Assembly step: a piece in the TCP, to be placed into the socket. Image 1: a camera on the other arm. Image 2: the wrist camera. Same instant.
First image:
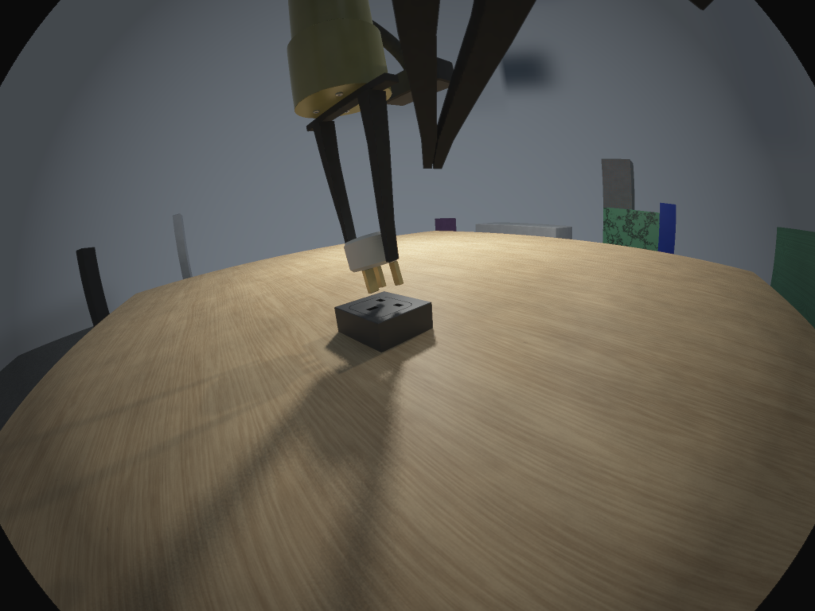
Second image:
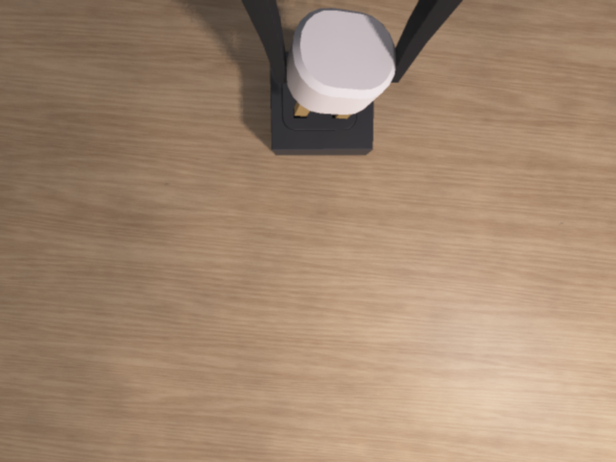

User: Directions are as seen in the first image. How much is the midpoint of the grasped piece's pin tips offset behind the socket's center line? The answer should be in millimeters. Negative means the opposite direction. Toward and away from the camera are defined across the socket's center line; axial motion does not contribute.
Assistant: 2.4
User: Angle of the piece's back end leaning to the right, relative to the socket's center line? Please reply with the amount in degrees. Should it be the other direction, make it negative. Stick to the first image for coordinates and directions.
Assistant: -10
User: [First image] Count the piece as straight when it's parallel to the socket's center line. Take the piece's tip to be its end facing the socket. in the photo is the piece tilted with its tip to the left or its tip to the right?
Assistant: right
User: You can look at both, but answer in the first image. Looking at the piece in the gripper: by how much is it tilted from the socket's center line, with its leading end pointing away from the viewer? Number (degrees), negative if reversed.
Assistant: -9
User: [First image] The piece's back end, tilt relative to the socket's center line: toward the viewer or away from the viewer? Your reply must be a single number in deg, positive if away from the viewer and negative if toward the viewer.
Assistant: 9
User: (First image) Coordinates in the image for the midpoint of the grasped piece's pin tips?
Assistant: (381, 289)
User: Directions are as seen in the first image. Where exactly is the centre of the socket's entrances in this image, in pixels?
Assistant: (379, 305)
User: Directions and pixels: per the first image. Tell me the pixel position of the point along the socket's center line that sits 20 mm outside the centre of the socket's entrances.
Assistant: (377, 280)
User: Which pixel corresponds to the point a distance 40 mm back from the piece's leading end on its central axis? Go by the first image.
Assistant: (367, 239)
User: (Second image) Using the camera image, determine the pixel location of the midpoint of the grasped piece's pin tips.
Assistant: (320, 94)
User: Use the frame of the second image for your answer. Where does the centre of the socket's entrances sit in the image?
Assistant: (319, 95)
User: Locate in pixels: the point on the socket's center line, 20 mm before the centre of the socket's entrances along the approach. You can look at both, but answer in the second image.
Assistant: (320, 81)
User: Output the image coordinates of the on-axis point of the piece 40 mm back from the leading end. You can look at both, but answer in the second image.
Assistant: (346, 54)
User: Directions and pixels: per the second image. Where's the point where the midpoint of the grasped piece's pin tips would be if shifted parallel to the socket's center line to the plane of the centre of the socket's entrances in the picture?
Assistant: (320, 102)
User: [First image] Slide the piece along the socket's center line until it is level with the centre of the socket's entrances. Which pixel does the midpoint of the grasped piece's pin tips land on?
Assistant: (383, 304)
